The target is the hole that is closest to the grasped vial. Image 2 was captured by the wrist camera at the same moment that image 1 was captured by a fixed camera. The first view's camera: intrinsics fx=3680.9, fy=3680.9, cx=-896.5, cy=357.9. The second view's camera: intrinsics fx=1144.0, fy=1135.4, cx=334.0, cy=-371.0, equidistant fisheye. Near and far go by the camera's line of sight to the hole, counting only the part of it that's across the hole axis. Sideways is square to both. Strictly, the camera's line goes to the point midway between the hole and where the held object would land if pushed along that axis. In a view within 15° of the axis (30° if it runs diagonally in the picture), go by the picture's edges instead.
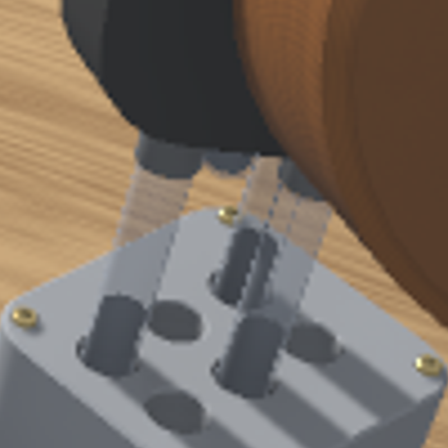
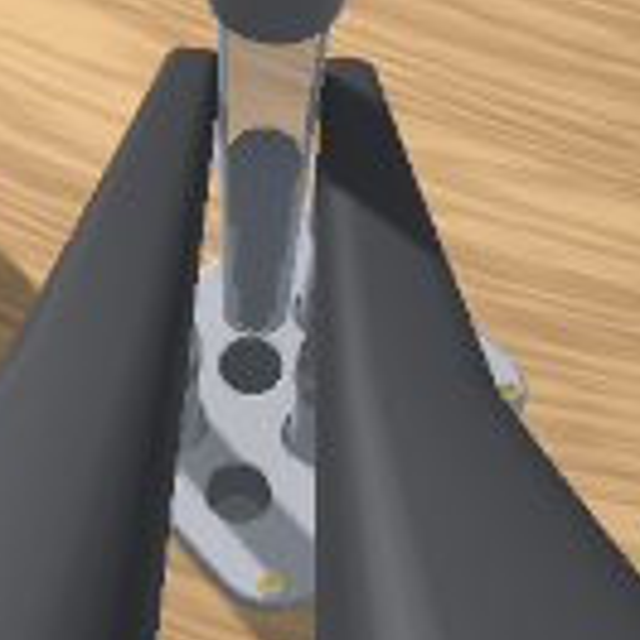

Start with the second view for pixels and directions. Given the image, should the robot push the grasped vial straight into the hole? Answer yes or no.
Yes. It's lined up and straight, so guide it straight in.
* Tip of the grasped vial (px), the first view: (225,163)
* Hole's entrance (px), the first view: (175,321)
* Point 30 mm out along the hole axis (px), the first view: (217,190)
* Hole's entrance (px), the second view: (252,366)
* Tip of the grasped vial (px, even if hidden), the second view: (255,309)
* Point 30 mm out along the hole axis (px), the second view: (254,319)
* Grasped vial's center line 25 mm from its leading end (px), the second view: (258,253)
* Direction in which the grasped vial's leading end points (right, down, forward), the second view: [-0.07, 0.78, 0.62]
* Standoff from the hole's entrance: 36.0 mm
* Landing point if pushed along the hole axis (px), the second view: (251,366)
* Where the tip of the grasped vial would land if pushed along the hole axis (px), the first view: (175,321)
